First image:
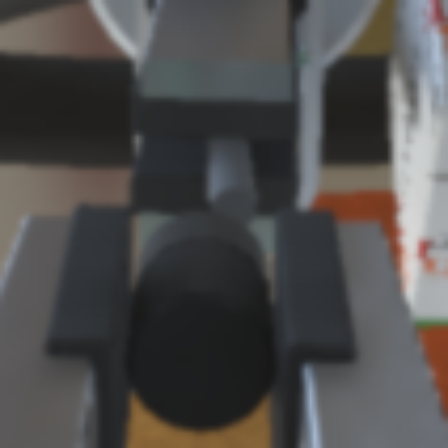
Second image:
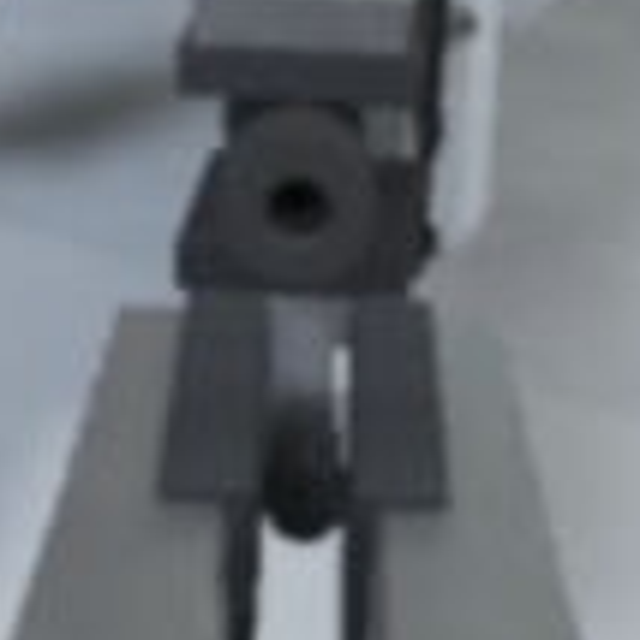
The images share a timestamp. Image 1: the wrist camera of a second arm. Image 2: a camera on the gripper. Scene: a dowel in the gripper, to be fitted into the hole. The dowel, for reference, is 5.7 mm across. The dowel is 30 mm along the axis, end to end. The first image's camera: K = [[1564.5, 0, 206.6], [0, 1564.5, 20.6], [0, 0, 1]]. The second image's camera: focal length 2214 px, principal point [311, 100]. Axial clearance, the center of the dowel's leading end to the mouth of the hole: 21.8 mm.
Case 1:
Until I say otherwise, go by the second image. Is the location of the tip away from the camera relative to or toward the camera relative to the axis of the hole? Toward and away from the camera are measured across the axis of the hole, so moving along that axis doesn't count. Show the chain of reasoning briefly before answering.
The second image: tip at [299, 344], hole at [297, 212]
The first image: tip at [233, 209], hole at [202, 273]
Let g be the gap along the axis, d the offset away from the second image's camera, and s the offset to the right in the second image
s ≈ -0.2 mm
In the second image it looks 11.0 mm out along the axis: 0.35 g + 0.94 d = 11.0
In the first image it looks 7.8 mm out along the axis: 0.36 g - 0.05 d - 0.93 s = 7.8
Solving: g = 21.7 mm, d = 3.6 mm
So: away
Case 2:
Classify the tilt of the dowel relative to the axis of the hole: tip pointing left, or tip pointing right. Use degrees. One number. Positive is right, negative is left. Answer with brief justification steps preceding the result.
Tip at [299, 344]
20 mm back along its center line: [302, 450]
If it were straight, that would be at [302, 453]
The difference has a component of 0.3 px right
At about 13.5 px/mm, that's 0.3 / 13.5 = 0.0 mm
Its tail end leans asin(0.0 / 20) = 0° that way
So: 0
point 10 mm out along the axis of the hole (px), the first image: [203, 241]
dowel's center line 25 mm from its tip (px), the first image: [228, 151]
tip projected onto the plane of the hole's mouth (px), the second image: [296, 248]
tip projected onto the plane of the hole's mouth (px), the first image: [235, 274]
